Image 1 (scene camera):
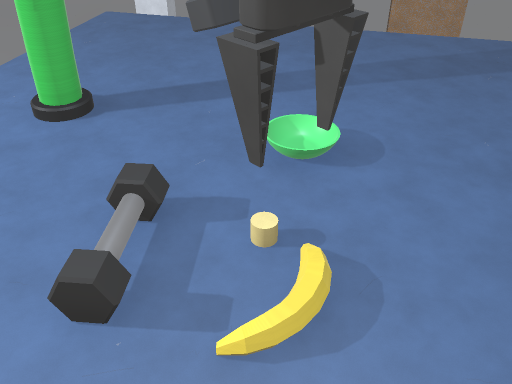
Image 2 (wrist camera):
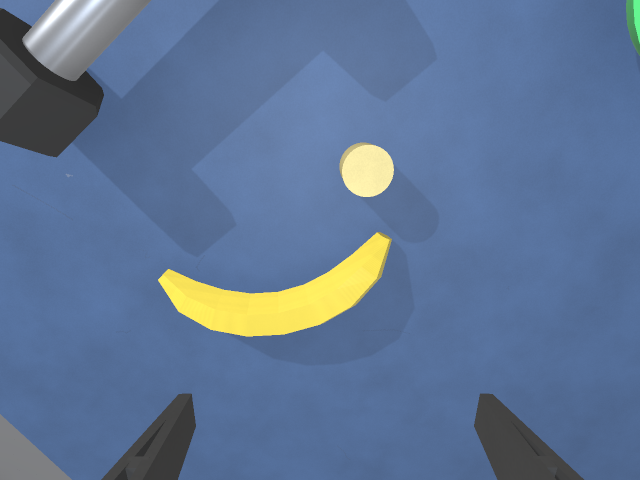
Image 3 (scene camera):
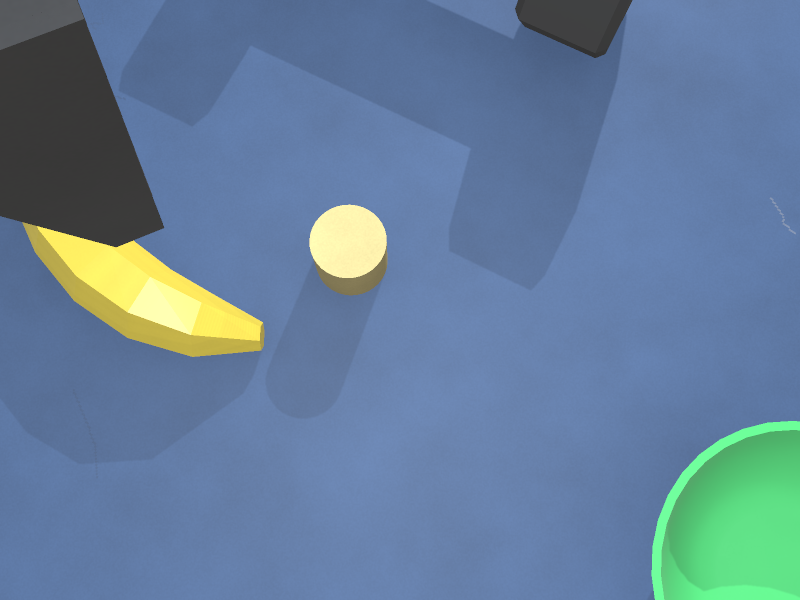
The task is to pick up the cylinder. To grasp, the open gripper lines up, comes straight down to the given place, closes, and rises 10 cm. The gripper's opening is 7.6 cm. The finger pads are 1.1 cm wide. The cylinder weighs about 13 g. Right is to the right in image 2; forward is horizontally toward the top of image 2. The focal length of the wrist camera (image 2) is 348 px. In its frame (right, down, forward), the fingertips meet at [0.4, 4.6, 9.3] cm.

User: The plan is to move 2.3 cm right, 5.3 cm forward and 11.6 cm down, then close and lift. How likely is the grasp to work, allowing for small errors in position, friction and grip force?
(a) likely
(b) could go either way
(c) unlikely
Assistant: b
